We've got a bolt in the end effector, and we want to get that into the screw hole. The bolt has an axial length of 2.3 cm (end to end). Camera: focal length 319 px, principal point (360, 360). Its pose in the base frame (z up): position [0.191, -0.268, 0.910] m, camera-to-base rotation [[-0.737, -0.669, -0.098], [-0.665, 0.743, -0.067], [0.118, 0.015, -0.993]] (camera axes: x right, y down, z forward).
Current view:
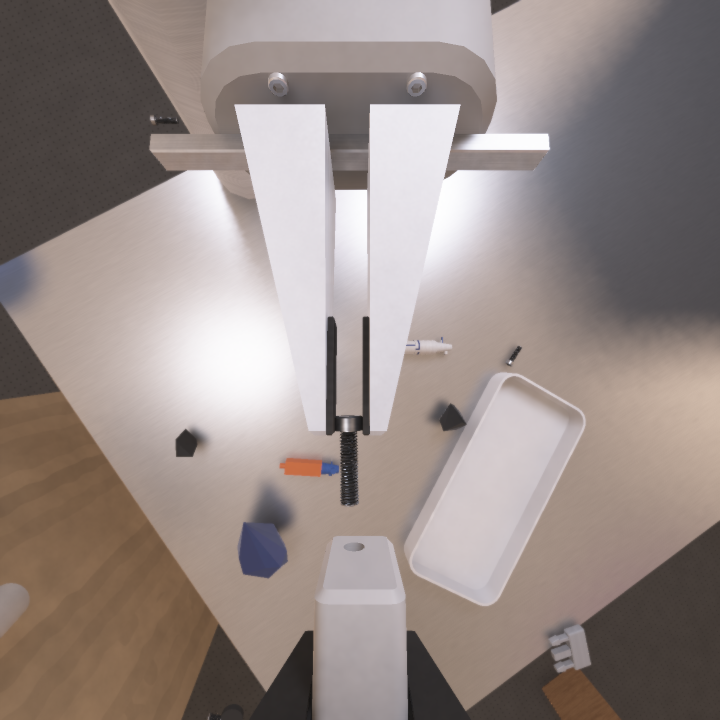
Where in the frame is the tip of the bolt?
(349, 503)
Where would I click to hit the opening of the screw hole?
(354, 546)
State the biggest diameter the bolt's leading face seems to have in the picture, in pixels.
18
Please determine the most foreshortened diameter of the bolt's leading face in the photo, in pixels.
6
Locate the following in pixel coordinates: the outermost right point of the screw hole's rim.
(364, 546)
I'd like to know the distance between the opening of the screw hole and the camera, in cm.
9.5 cm
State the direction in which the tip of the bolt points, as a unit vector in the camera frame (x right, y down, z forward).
[0.02, 0.99, -0.13]
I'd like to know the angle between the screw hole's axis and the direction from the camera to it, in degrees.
69
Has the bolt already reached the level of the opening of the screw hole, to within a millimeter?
no
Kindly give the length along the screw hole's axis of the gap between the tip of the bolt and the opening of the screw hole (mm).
11
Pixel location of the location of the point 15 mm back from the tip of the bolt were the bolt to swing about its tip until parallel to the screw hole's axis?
(349, 444)
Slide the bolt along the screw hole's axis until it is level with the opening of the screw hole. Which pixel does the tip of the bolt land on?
(349, 548)
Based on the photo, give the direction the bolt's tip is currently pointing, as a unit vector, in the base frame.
[-0.66, 0.73, 0.14]
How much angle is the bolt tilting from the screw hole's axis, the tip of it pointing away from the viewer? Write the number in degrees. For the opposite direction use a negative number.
2
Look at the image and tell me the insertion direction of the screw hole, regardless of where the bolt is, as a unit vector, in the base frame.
[-0.64, 0.74, 0.18]
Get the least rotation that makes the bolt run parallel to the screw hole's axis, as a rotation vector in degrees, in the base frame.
[1, 1, -1]
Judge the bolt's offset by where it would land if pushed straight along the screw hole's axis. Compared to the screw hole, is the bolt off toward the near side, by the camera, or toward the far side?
Toward the near side, 1 mm.
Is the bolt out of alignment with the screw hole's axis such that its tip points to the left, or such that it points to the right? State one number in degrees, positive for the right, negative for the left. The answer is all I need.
1
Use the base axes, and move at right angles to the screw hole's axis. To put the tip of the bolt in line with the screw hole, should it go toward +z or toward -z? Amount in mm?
1 mm -z
